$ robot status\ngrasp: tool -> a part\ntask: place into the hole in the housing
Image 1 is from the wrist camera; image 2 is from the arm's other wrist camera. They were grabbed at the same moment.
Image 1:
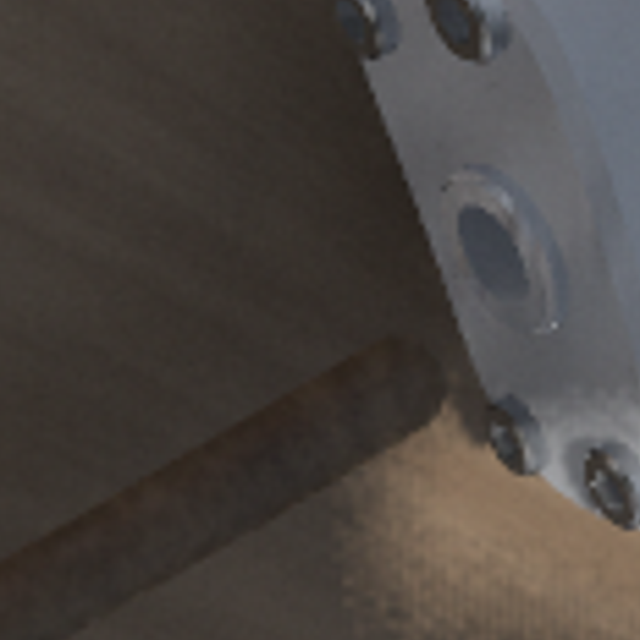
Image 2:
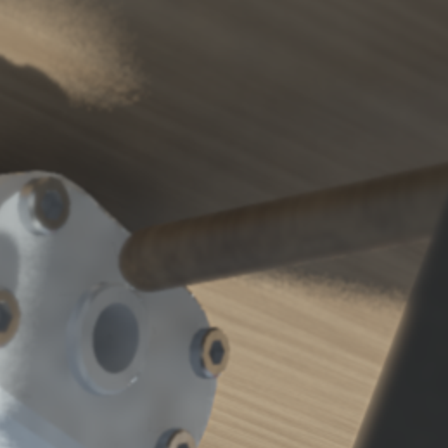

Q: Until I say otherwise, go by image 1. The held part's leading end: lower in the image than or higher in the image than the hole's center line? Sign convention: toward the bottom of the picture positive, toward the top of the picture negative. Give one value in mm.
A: 3.9

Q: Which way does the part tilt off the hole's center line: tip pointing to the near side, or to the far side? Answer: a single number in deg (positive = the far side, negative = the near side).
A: -5

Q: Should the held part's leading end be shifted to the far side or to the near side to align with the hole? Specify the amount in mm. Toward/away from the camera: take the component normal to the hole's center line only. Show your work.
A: Image 1: tip at (437, 361), hole at (493, 257)
Image 2: tip at (127, 264), hole at (116, 337)
Let g be the gap along the axis, d the offset away from image 1's camera, and s the offset downward in image 1
s ≈ 3.9 mm
In image 1 it looks 6.4 mm out along the axis: 0.89 g + 0.45 d - 0.01 s = 6.4
In image 2 it looks -7.0 mm across the axis (down is positive): -0.99 d - 0.1 s = -7.0
Solving: g = 3.9 mm, d = 6.7 mm
So: Near side, 6.7 mm
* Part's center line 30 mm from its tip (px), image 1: (31, 601)
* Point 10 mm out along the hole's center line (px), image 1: (360, 330)
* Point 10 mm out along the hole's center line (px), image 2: (197, 333)
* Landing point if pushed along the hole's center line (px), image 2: (96, 266)
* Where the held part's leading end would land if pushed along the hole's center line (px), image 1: (484, 334)
